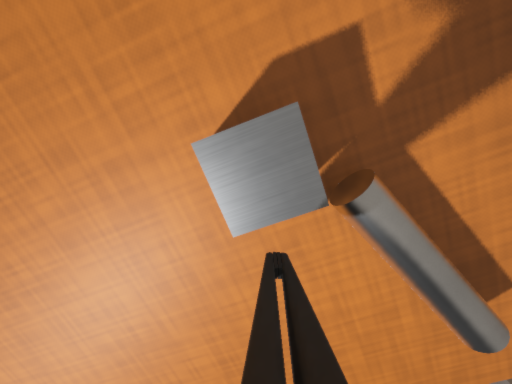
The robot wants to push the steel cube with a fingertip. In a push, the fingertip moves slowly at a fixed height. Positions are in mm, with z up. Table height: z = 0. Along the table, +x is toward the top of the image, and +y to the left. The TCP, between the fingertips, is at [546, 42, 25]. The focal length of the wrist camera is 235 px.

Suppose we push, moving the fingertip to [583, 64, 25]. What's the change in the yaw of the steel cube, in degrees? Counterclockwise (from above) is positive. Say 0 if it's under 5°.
-29
